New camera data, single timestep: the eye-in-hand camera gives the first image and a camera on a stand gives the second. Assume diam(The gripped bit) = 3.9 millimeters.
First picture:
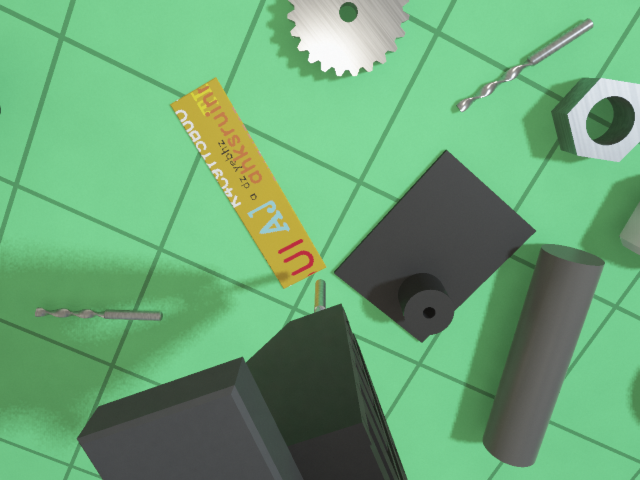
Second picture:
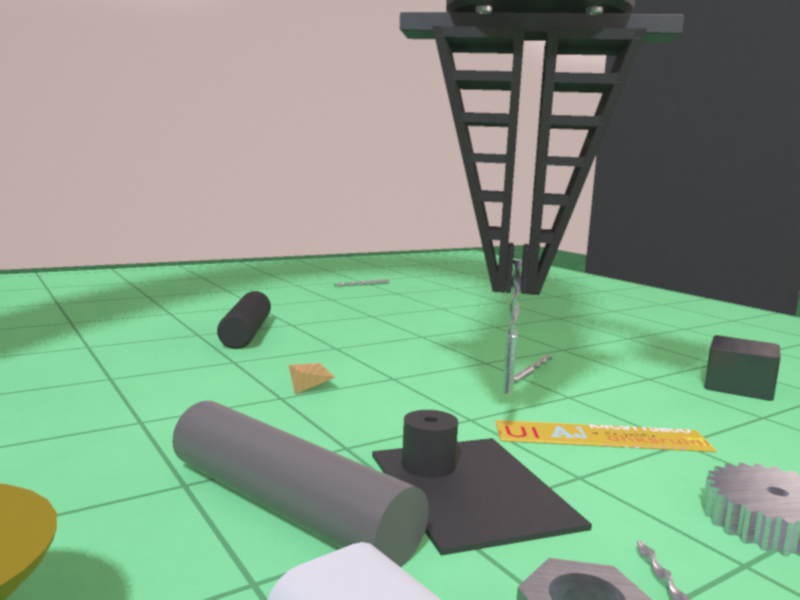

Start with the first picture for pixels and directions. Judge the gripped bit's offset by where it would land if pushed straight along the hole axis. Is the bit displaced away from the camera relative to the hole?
No
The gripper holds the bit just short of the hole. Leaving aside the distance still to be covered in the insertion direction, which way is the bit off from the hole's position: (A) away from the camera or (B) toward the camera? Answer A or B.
B
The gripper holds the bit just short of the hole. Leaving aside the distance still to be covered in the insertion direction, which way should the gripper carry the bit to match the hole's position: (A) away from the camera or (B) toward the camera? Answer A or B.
A
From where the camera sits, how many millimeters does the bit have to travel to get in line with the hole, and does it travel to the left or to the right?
36 mm, to the right
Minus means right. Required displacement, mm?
-36 mm
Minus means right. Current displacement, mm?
36 mm
